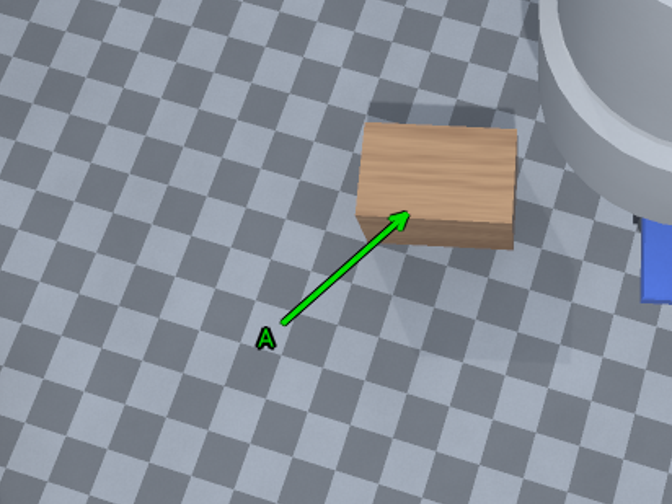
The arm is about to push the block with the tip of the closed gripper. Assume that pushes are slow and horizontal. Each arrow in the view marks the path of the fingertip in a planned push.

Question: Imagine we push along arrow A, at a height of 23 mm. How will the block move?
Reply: It slides, and turns clockwise by about 15° (seen from above).
